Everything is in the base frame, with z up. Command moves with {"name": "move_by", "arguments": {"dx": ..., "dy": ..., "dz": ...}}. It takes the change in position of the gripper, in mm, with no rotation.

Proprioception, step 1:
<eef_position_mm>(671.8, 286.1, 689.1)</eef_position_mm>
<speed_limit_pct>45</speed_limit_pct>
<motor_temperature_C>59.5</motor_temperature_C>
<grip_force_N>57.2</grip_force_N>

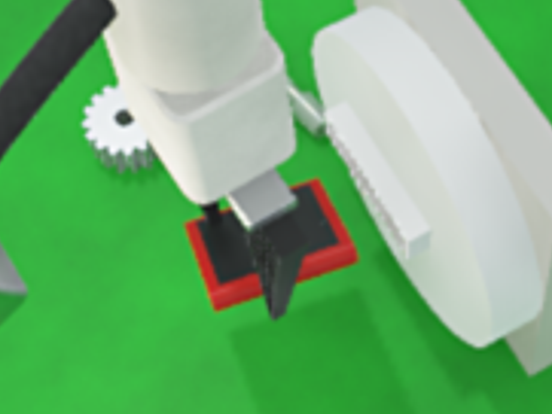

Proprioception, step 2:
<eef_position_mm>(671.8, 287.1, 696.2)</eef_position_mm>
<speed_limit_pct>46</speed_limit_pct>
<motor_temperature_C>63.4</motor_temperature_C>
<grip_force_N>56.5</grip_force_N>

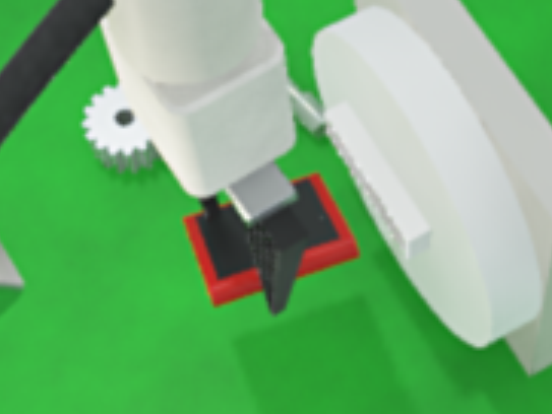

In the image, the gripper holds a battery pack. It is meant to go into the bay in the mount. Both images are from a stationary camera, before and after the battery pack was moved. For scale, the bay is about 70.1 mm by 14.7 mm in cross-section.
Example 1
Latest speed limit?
46%

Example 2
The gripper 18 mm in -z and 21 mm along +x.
{"name": "move_by", "arguments": {"dx": 21.0, "dy": 0.0, "dz": -18.0}}
